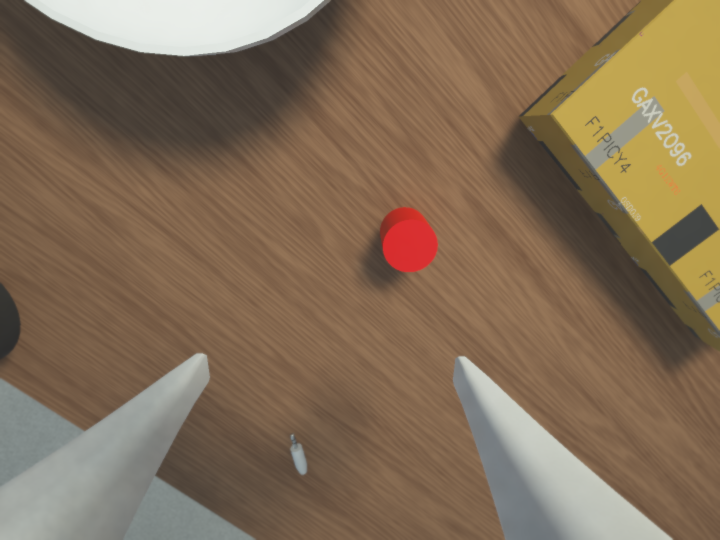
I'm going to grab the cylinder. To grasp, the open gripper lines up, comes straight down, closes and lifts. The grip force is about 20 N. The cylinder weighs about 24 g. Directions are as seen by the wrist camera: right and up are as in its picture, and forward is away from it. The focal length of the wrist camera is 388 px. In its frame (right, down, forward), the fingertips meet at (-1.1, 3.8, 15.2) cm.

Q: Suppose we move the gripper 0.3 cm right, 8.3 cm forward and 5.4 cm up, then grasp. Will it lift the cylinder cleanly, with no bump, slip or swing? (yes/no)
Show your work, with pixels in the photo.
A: Open fingertips: (267, 242) and (426, 244)
Their height above the table: 2.0 cm
Way in: a finger hits the cylinder at (433, 242).
Answer: no

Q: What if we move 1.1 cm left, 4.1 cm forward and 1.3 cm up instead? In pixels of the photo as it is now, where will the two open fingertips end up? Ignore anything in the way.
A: (218, 320) and (412, 323)

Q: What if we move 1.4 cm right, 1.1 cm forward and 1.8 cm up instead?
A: (253, 316) and (482, 319)
